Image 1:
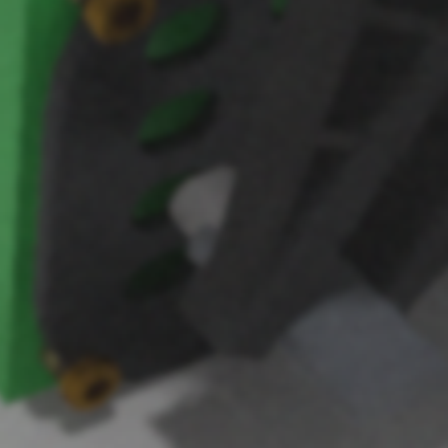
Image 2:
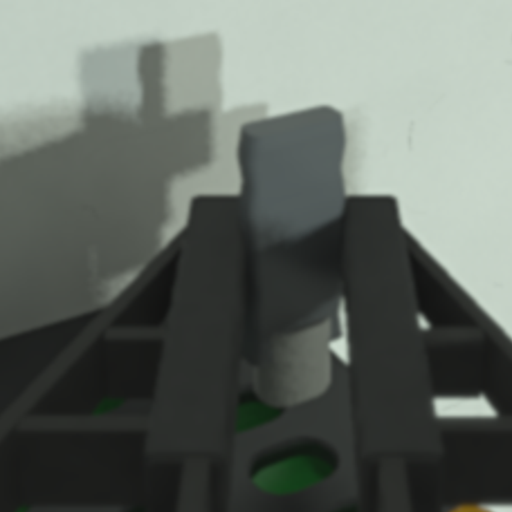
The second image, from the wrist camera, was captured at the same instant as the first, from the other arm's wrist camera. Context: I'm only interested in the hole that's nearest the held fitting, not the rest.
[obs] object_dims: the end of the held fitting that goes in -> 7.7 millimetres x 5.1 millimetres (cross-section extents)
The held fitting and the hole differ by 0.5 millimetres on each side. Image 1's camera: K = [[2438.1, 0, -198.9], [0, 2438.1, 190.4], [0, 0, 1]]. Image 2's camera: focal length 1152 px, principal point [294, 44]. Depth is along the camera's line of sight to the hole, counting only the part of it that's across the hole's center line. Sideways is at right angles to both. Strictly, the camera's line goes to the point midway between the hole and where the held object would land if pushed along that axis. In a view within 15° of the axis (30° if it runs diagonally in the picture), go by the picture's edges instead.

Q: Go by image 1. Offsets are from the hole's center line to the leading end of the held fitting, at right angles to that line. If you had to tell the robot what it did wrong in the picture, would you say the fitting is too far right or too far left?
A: I'd say it's too far left.
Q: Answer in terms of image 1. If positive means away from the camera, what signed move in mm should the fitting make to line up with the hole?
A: -1.4 mm
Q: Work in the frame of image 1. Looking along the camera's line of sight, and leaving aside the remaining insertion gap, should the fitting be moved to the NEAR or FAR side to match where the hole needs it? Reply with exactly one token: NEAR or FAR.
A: NEAR
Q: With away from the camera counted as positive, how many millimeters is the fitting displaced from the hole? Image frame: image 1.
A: 1.4 mm
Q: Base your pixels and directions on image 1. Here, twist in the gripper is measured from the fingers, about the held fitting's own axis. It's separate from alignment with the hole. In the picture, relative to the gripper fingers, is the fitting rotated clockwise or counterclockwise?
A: It's rotated counterclockwise.
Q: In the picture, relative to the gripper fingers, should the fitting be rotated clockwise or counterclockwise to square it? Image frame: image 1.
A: It should be rotated clockwise.
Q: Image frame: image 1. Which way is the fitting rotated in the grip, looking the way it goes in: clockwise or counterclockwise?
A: counterclockwise
